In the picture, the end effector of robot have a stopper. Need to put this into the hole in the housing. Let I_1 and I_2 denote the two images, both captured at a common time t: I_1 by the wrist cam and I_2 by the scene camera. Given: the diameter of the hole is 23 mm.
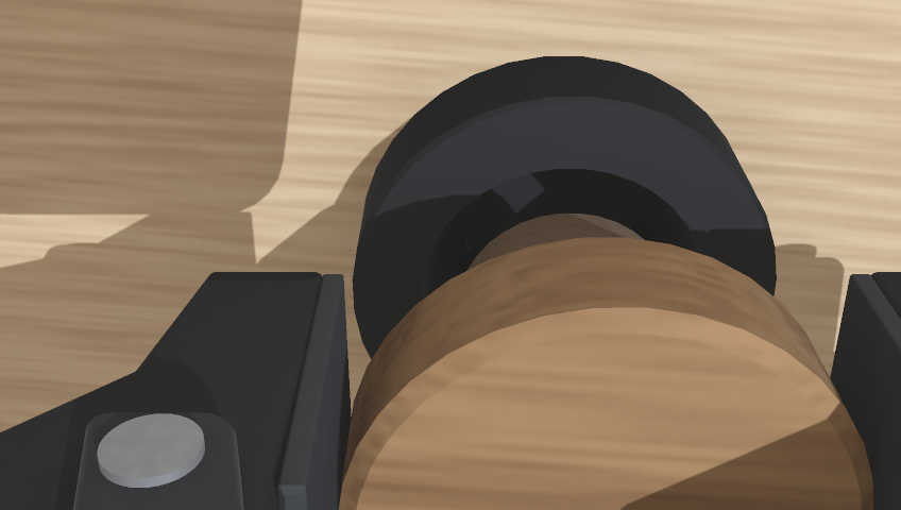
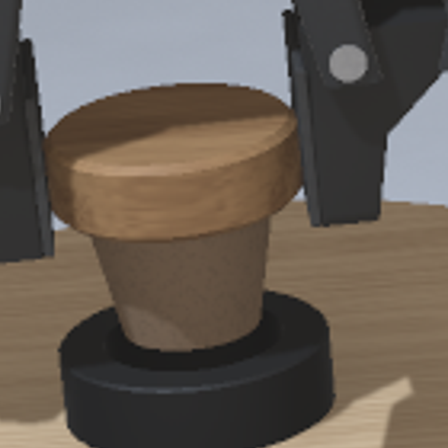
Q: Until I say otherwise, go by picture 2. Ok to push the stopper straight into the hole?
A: Yes. It's lined up and straight, so guide it straight in.
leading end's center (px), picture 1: (564, 310)
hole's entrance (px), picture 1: (563, 298)
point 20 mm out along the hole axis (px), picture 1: (587, 455)
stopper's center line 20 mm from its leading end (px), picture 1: (592, 472)
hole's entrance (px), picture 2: (193, 336)
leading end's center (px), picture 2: (192, 323)
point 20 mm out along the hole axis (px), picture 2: (177, 187)
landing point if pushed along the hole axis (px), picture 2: (193, 335)
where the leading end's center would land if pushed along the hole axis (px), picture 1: (563, 299)
